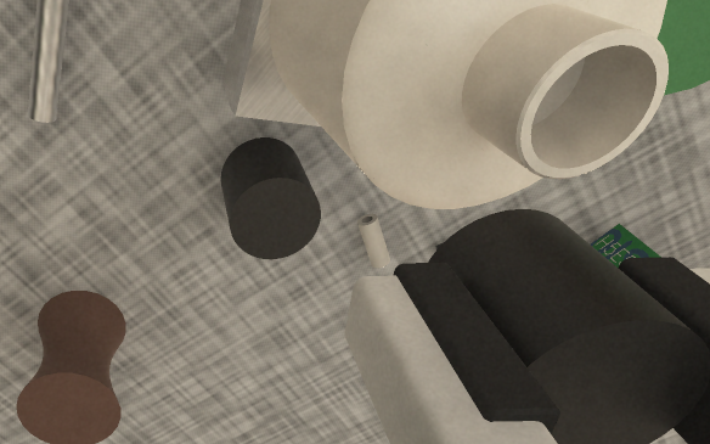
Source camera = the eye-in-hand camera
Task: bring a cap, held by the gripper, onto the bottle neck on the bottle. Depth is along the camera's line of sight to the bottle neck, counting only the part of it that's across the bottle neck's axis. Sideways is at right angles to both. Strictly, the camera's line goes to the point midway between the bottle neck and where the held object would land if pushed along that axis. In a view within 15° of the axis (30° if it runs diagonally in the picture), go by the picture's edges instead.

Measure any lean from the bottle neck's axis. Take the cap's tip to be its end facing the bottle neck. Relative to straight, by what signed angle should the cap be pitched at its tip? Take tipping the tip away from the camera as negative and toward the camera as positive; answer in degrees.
+7°
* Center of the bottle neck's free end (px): (592, 110)
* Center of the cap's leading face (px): (495, 278)
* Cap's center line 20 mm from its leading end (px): (555, 348)
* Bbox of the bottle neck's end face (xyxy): [521, 33, 667, 177]
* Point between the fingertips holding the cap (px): (519, 300)
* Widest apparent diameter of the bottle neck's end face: 176 px
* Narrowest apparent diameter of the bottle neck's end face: 106 px
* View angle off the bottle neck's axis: 45 degrees
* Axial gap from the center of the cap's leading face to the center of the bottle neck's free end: 3.0 mm
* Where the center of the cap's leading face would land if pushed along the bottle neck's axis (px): (486, 268)
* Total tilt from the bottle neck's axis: 8 degrees
